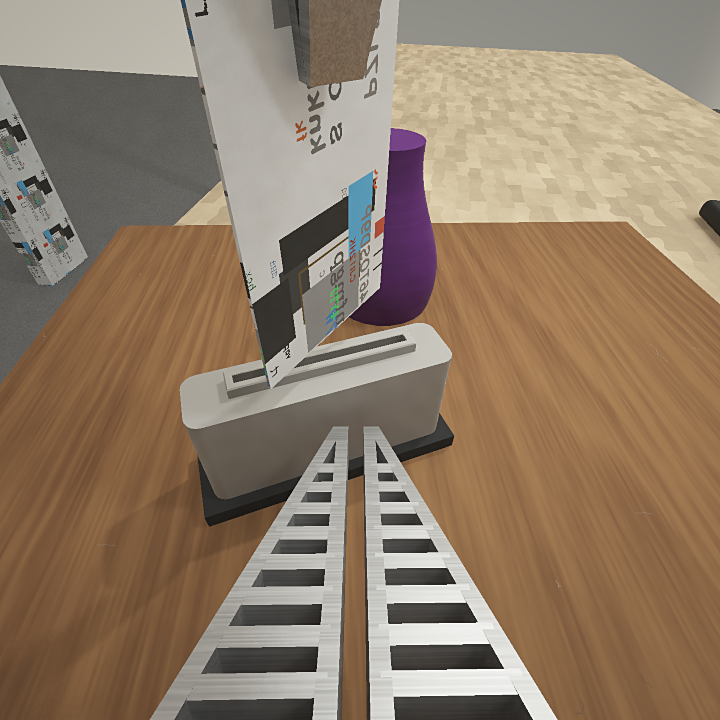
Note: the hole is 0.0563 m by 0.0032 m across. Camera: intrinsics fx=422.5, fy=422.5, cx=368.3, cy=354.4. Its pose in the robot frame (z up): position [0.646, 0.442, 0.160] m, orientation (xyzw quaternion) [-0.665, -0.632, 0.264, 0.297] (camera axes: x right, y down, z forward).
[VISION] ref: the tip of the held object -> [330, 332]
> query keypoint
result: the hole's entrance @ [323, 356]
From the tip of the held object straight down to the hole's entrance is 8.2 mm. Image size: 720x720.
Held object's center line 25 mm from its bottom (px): [327, 264]
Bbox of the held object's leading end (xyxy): [271, 289, 377, 386]
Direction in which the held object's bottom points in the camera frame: [-0.03, 0.68, 0.74]
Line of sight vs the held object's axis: 46 deg
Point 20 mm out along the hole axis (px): [320, 305]
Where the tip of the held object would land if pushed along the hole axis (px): [331, 351]
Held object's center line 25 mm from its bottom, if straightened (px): [327, 260]
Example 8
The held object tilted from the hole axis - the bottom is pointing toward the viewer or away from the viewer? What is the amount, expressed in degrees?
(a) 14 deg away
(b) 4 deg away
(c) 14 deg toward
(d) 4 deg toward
b
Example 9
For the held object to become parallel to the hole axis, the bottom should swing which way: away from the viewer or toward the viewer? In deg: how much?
4 deg toward
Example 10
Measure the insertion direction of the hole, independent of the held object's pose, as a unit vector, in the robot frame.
[0.00, 0.00, -1.00]
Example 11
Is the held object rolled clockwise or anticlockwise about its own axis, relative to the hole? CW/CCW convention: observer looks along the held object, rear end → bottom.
Anticlockwise
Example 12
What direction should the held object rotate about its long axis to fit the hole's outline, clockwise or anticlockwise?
Clockwise
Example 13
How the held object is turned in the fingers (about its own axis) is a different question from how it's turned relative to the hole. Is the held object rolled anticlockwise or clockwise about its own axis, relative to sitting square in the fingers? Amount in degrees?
22 deg anticlockwise
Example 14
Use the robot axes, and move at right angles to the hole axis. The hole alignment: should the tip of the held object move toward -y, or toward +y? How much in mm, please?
3 mm -y
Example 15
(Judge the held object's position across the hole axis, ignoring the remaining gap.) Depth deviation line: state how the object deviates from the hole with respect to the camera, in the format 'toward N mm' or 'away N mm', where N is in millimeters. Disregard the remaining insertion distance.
away 2 mm
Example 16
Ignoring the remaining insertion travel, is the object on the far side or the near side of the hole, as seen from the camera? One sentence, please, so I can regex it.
It is on the far side.
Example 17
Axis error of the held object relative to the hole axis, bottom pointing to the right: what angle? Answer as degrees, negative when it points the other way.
0
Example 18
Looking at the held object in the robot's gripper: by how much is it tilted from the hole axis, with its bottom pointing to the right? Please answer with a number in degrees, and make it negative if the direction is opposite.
0
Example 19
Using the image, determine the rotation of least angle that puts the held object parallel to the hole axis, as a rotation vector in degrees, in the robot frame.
[0, -4, 0]
